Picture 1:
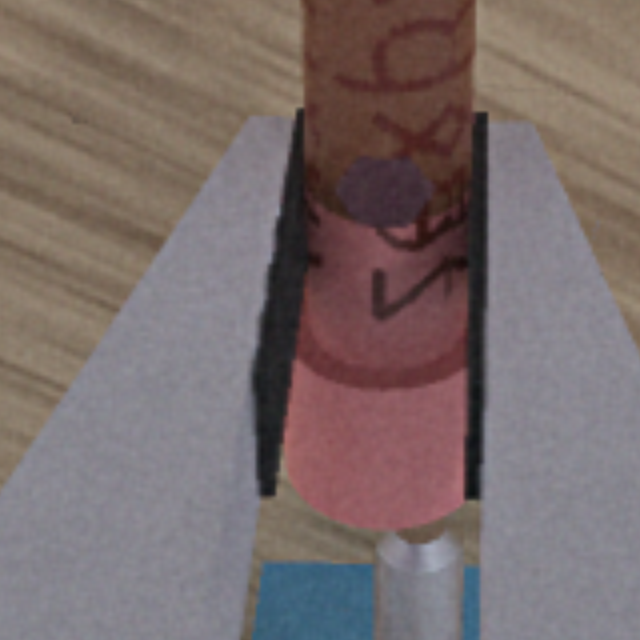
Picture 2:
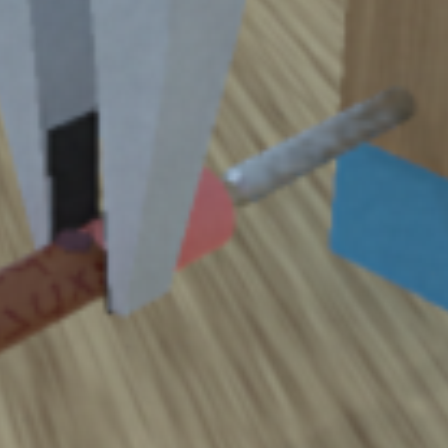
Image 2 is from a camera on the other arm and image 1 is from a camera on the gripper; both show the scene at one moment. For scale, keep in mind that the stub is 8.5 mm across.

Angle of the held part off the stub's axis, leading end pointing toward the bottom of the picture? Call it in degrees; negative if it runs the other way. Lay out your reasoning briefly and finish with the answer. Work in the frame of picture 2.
Leading end at (201, 204)
50 mm back along its center line: (7, 306)
If it were straight, that would be at (7, 306)
The difference has a component of 0.0 px toward the bottom of the picture
At about 5.64 px/mm, that's 0.0 / 5.64 = 0.0 mm
Its tail end leans asin(0.0 / 50) = 0° that way
Answer: 0
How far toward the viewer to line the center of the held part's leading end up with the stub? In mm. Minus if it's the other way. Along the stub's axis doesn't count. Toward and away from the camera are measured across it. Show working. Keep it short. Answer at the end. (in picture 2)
Picture 2: leading end at (201, 204), stub at (231, 191)
Picture 1: leading end at (388, 454), stub at (419, 524)
Let g be the gap along the axis, d the offset away from picture 2's camera, and s the offset downward in picture 2
s ≈ -0.3 mm
In picture 2 it looks 6.3 mm out along the axis: 0.76 g + 0.65 d = 6.3
In picture 1 it looks -2.9 mm across the axis (right is positive): 0.77 d - 0.64 s = -2.9
Solving: g = 11.7 mm, d = -4.0 mm
Answer: -4.0
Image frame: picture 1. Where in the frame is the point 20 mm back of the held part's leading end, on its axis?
(388, 277)
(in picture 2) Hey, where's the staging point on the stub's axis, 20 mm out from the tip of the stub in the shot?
(162, 227)
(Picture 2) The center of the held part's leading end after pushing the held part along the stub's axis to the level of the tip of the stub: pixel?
(241, 183)
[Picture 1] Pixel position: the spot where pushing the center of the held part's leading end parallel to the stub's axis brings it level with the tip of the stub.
(387, 547)
